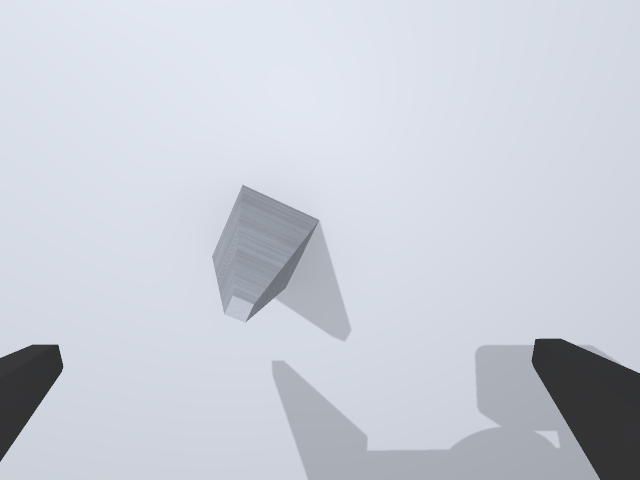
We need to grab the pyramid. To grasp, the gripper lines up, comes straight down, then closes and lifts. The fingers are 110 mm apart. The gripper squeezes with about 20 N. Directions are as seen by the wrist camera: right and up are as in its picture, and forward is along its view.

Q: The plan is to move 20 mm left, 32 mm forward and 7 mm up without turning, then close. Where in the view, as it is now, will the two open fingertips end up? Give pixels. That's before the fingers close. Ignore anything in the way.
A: [59, 304] and [416, 300]

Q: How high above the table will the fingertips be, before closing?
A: 53 mm

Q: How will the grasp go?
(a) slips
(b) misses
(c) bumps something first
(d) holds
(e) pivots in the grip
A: d
